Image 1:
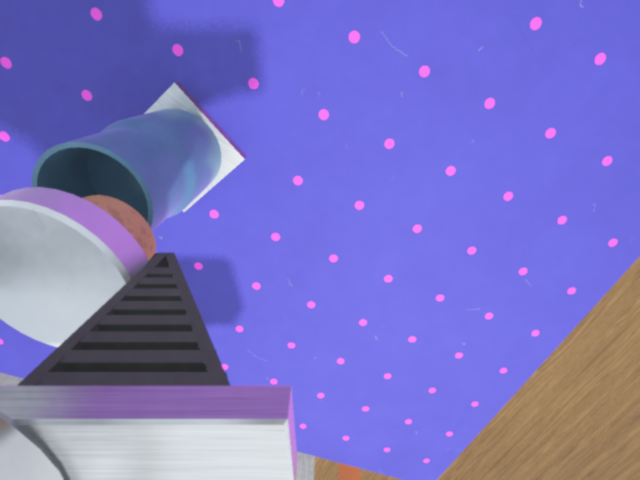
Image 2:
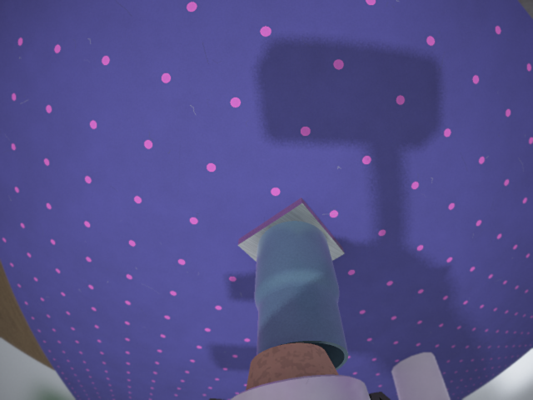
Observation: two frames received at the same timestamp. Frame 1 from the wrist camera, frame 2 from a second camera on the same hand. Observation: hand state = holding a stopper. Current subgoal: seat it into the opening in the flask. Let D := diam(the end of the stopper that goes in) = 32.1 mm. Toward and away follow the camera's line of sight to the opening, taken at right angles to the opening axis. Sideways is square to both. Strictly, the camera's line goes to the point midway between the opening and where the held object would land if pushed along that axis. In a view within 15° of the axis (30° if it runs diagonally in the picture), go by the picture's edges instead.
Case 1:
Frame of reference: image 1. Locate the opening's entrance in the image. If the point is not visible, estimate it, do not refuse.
[93, 201]
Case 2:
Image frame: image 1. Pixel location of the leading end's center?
[113, 236]
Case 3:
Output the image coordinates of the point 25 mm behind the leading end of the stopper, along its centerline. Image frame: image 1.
[49, 284]
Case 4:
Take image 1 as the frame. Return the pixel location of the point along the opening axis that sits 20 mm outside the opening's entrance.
[47, 227]
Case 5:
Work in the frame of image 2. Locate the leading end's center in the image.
[289, 363]
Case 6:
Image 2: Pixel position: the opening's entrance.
[302, 363]
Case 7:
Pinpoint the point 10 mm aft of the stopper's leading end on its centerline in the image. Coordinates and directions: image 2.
[293, 388]
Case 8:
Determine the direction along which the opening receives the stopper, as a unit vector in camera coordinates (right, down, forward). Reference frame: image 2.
[0.00, -0.51, 0.86]
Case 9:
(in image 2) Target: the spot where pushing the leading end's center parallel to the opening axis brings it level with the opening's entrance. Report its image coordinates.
[288, 352]
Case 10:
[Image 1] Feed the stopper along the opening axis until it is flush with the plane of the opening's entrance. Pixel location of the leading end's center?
[121, 230]
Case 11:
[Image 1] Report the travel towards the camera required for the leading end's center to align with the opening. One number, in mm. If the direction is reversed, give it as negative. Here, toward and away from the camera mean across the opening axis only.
-0.2
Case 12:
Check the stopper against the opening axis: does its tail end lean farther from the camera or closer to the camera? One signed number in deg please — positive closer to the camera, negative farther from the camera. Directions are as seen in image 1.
-6.6
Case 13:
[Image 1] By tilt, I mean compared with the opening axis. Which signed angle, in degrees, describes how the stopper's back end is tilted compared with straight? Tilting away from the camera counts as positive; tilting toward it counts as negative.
+6.6°
